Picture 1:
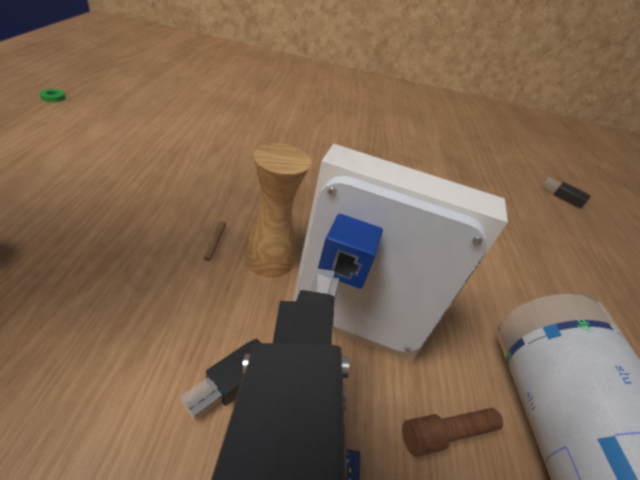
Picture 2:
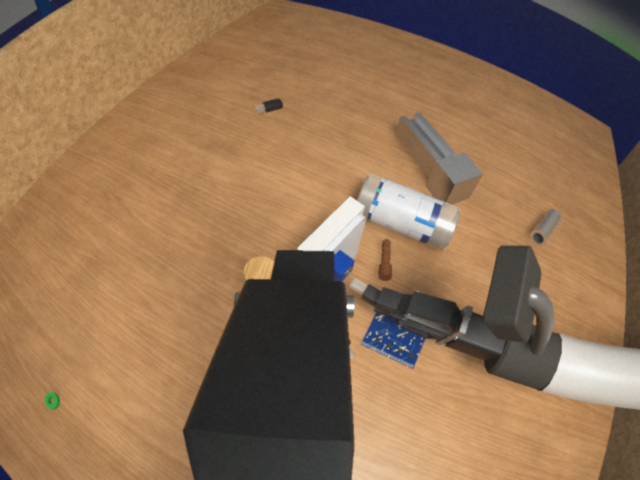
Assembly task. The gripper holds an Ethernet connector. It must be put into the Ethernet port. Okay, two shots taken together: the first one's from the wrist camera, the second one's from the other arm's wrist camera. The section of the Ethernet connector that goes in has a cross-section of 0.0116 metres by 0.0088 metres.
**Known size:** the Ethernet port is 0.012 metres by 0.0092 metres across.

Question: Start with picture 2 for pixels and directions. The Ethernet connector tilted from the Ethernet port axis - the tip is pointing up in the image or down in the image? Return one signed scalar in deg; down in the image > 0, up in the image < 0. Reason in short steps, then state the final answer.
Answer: Tip at (351, 283)
20 mm back along its center line: (369, 294)
If it were straight, that would be at (368, 295)
The difference has a component of 2.0 px up in the image
At about 1.07 px/mm, that's 2.0 / 1.07 = 1.9 mm
Its back end leans asin(1.9 / 20) = 5° that way, so its tip points down in the image
Answer: 5

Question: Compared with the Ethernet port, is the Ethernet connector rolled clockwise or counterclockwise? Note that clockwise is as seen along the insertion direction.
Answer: counterclockwise
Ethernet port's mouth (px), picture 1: (344, 264)
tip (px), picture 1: (325, 280)
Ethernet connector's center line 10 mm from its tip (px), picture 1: (320, 298)
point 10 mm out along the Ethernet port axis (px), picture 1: (337, 281)
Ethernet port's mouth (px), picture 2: (347, 272)
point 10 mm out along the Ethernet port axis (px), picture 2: (355, 278)
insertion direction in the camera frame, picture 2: [-0.77, -0.57, 0.30]
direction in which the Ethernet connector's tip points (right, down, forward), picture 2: [-0.82, -0.49, 0.30]
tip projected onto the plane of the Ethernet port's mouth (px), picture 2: (343, 277)
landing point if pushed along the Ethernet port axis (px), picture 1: (332, 264)

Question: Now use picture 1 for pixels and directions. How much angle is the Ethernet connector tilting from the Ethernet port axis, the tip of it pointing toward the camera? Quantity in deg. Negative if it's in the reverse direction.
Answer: -3

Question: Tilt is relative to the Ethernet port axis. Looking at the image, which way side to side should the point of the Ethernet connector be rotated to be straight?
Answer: Right

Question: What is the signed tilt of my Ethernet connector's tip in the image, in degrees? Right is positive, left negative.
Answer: -4°
